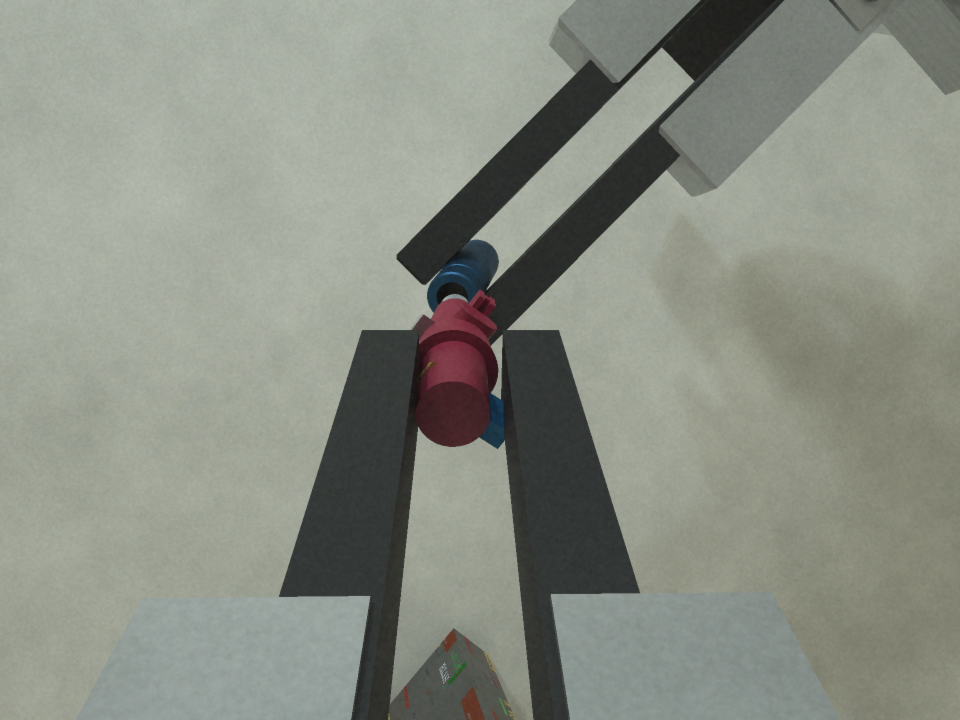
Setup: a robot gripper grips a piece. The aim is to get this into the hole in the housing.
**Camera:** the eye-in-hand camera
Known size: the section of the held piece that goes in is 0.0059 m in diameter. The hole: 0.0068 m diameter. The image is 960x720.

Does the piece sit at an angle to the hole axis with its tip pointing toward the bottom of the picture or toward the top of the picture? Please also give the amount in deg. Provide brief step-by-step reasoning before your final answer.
Tip at (454, 307)
30 mm back along its center line: (453, 372)
If it were straight, that would be at (422, 359)
The difference has a component of 13.1 px toward the bottom of the picture
At about 5.76 px/mm, that's 13.1 / 5.76 = 2.3 mm
Its tail end leans asin(2.3 / 30) = 4° that way, so its tip points toward the top of the picture
=> Up, 4°
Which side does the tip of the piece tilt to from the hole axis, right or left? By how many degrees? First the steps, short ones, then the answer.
Tip at (454, 307)
30 mm back along its center line: (453, 372)
If it were straight, that would be at (422, 359)
The difference has a component of 30.6 px right
At about 6.04 px/mm, that's 30.6 / 6.04 = 5.1 mm
Its tail end leans asin(5.1 / 30) = 10° that way, so its tip points left
=> Left, 10°
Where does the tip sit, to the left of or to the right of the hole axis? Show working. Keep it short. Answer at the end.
Tip at (454, 307), hole at (452, 297)
Gap along the axis ≈ 8.5 mm
Pushed straight in, it lands at (462, 296)
Its miss has a component of 9.9 px right
Scale that way ≈ 4.71 px/mm
Offset = 9.9 / 4.71 = 2.1 mm
=> Right
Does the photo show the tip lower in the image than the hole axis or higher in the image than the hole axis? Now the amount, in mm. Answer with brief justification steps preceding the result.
Tip at (454, 307), hole at (452, 297)
Gap along the axis ≈ 8.5 mm
Pushed straight in, it lands at (462, 296)
Its miss has a component of 1.8 px toward the top of the picture
Scale that way ≈ 4.61 px/mm
Offset = 1.8 / 4.61 = 0.4 mm
=> Higher, 0.4 mm
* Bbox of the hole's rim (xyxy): [436, 282, 468, 313]
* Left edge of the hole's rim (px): (436, 297)
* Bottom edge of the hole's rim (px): (452, 313)
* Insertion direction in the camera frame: [0.14, -0.34, 0.93]
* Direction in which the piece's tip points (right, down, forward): [-0.03, -0.41, 0.91]
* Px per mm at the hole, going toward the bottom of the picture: 4.6
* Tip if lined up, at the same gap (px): (444, 309)
